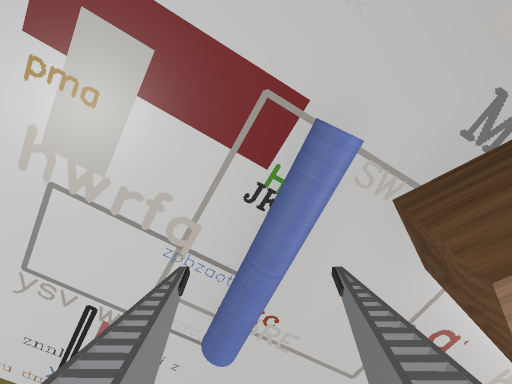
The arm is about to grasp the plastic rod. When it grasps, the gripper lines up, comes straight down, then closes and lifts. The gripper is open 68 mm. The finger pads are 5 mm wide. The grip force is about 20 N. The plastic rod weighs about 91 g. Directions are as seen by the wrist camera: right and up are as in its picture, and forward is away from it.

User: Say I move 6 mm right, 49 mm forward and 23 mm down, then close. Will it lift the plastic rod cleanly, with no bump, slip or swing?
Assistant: Yes.
